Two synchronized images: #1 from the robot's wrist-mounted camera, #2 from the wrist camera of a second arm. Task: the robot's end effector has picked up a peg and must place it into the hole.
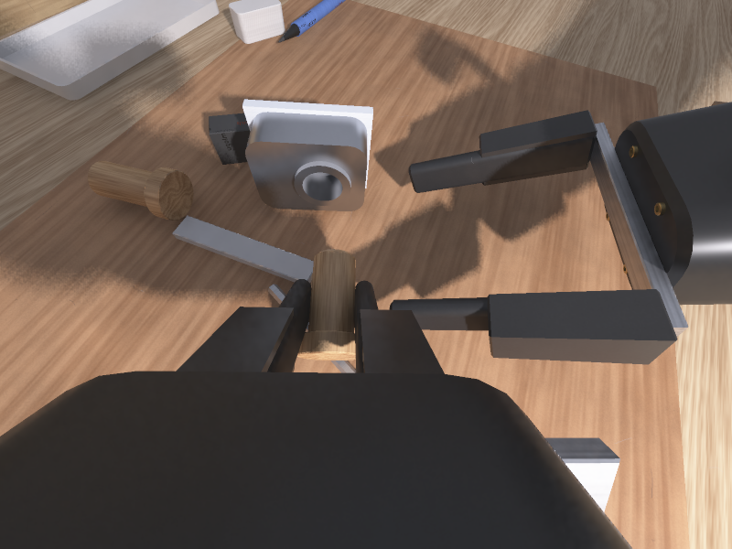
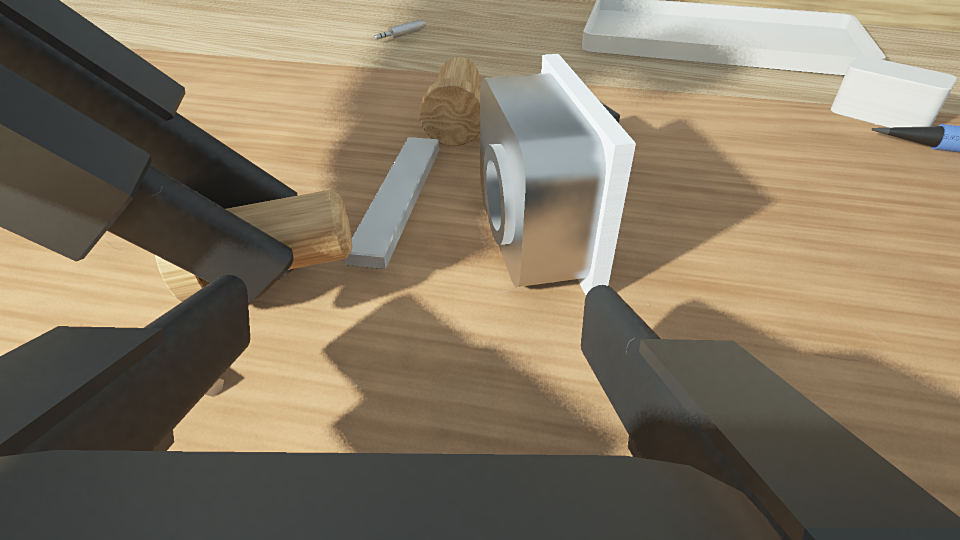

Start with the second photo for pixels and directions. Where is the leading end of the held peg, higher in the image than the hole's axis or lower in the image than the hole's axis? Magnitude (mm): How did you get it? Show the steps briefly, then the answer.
Leading end at (345, 222), hole at (493, 195)
Gap along the axis ≈ 50.6 mm
Pushed straight in, it lands at (499, 205)
Its miss has a component of 10.9 px toward the bottom of the picture
Scale that way ≈ 2.96 px/mm
Offset = 10.9 / 2.96 = 3.7 mm
Final answer: 3.7 mm lower
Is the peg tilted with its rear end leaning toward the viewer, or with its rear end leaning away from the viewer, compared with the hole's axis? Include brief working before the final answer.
If it were straight, the peg would be seen about 94° from end-on
It's seen about 97° from end-on
Its rear end leans 97 - 94 = 3° away from the viewer, so its leading end points toward the viewer
Final answer: Away
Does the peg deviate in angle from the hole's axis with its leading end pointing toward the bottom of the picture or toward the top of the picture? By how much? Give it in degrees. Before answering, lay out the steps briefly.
Leading end at (345, 222)
20 mm back along its center line: (282, 234)
If it were straight, that would be at (280, 230)
The difference has a component of 5.0 px toward the bottom of the picture
At about 3.19 px/mm, that's 5.0 / 3.19 = 1.6 mm
Its rear end leans asin(1.6 / 20) = 5° that way, so its leading end points toward the top of the picture
Final answer: 5° up
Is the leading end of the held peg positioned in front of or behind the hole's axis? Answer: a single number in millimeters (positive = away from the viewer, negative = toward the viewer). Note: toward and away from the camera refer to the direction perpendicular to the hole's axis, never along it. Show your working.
The second photo: leading end at (345, 222), hole at (493, 195)
The first photo: leading end at (335, 256), hole at (322, 187)
Let g be the gap along the axis, d the offset away from the second photo's camera, and s the offset downward in the second photo
s ≈ 3.7 mm
In the second photo it looks 48.0 mm out along the axis: 0.98 g + 0.19 d = 48.0
In the first photo it looks 9.6 mm across the axis (right is positive): -0.76 d + 0.65 s = 9.6
Solving: g = 50.8 mm, d = -9.5 mm
Final answer: -9.5
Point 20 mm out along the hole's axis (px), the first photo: (320, 213)
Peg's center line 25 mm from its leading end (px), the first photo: (332, 301)
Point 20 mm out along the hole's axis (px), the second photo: (436, 201)
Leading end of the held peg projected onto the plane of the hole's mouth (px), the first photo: (338, 185)
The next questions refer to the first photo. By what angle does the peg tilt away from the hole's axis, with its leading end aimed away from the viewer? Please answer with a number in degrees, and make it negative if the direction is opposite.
-5
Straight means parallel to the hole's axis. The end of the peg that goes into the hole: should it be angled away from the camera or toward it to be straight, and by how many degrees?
Away from the camera, 5°
